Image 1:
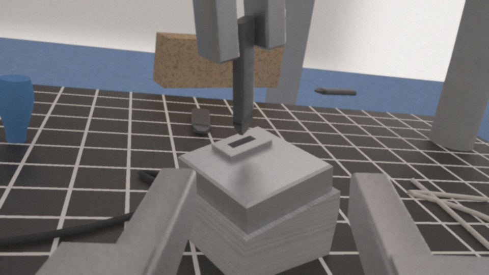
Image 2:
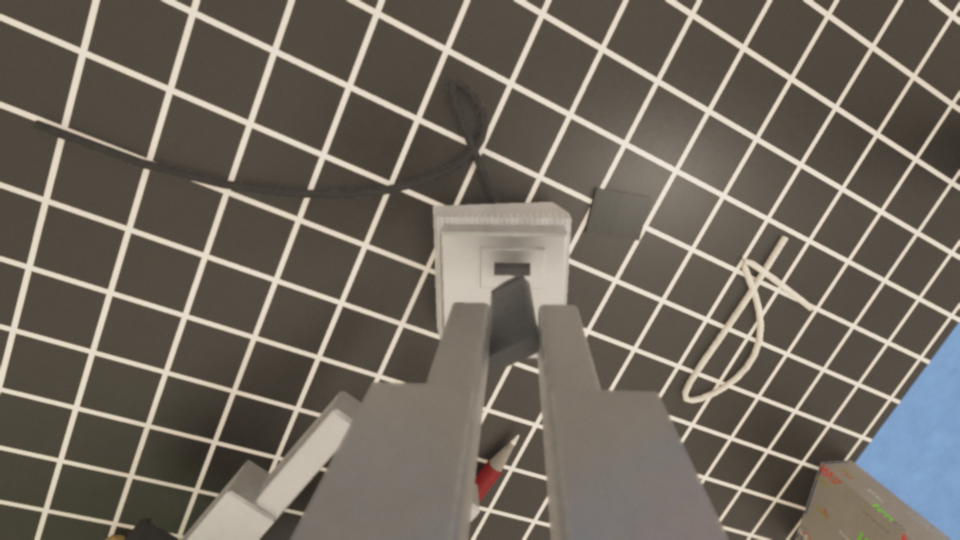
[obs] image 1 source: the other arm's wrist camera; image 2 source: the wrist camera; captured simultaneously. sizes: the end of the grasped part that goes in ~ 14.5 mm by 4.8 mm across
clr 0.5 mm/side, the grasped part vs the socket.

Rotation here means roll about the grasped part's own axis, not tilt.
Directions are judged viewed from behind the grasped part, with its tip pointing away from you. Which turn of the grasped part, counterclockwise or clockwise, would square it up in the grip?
clockwise
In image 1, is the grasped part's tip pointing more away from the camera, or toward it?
away
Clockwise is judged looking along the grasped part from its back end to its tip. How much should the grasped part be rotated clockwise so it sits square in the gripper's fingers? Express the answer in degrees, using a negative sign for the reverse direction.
+28.7
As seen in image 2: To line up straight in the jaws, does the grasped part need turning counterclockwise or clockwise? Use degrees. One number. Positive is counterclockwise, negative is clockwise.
-28.7
